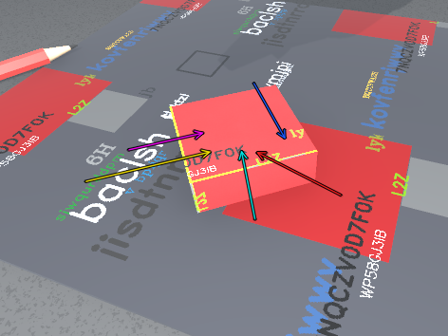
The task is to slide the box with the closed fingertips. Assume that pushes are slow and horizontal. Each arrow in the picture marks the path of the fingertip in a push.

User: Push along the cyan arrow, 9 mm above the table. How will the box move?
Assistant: It slides along with almost no turn.
